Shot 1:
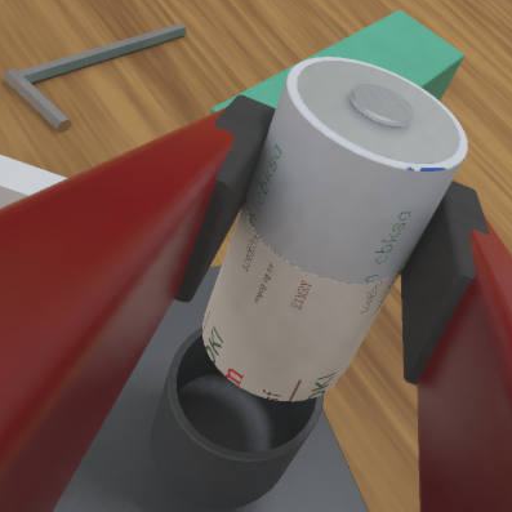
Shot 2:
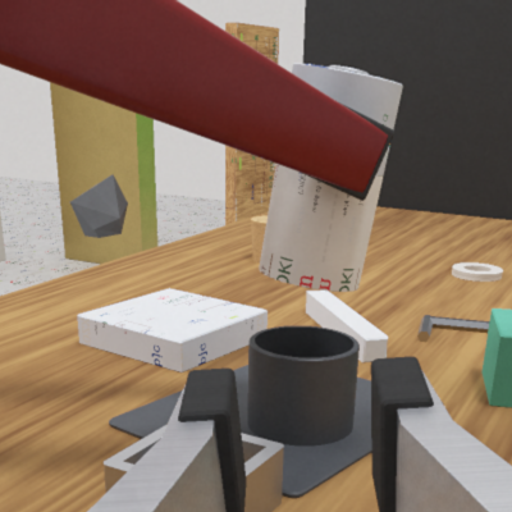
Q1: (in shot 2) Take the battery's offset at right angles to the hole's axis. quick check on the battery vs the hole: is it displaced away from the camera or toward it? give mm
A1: toward the camera, 1 mm
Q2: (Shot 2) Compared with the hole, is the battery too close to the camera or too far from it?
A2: Too close
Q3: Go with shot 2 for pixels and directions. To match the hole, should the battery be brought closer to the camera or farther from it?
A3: Farther
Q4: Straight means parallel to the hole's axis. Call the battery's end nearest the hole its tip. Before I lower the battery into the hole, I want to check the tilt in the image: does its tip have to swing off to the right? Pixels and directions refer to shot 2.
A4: Yes
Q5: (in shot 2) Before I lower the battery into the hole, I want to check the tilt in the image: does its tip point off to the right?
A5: No
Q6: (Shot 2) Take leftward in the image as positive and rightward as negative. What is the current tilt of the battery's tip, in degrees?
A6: 8°
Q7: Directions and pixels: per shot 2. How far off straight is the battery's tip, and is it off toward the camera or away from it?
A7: 3°, toward the camera
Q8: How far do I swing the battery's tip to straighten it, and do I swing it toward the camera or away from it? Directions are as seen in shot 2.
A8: 3°, away from the camera
